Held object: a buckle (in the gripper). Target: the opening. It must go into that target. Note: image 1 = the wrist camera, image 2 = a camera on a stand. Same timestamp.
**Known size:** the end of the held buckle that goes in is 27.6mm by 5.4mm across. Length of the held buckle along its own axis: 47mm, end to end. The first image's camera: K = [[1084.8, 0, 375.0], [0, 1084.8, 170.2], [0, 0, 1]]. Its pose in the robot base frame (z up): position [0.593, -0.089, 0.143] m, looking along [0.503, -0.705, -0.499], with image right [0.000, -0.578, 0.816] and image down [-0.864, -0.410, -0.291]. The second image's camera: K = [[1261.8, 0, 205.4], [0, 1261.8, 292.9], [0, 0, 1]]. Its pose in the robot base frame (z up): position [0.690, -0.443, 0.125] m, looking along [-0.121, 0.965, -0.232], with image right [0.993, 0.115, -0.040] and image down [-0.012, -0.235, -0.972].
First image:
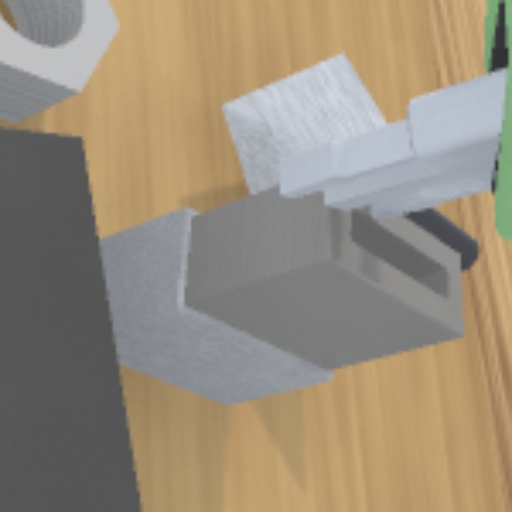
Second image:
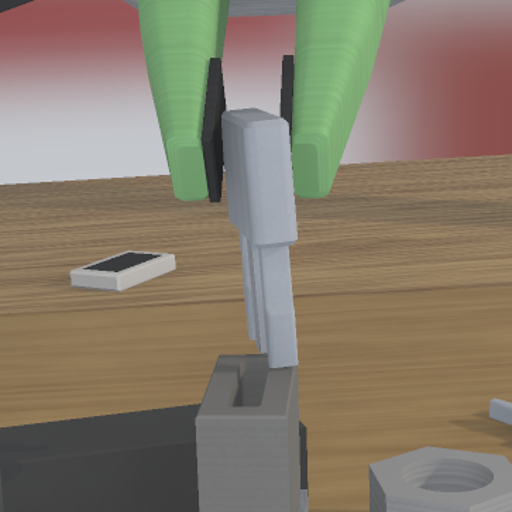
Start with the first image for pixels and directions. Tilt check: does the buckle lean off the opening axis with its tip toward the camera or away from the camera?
away

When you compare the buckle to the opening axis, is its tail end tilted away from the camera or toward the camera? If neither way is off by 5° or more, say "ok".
ok

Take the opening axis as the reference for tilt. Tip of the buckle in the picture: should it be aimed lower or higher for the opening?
lower

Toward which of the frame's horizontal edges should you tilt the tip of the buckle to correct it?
Toward the bottom edge

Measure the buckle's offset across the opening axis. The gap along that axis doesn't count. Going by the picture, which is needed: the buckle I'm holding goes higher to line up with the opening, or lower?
lower

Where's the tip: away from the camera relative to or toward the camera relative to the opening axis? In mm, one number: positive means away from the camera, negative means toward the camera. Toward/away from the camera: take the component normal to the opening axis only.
-14.9

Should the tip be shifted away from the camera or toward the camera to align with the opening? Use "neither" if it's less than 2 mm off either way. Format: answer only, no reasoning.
away

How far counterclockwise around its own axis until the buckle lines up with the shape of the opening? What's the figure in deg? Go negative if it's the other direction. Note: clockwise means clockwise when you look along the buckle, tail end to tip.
-15

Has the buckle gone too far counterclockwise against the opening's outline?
Yes

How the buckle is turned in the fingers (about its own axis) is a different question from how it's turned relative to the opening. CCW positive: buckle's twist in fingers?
+15°

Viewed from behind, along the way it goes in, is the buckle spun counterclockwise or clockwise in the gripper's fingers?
counterclockwise
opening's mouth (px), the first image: [402, 255]
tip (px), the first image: [332, 191]
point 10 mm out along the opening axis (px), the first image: [455, 239]
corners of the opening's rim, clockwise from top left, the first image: [351, 205], [447, 269], [449, 300], [350, 240]
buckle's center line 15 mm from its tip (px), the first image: [415, 167]
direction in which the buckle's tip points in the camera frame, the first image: [-0.81, 0.24, 0.53]
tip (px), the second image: [272, 350]
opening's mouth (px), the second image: [250, 382]
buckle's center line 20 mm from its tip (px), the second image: [263, 252]
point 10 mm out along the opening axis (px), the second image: [248, 330]
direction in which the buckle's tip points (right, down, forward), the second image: [0.10, 0.97, 0.22]
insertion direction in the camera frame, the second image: [0.04, 0.97, 0.23]
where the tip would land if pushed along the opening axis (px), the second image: [272, 352]
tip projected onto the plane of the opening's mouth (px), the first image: [329, 192]
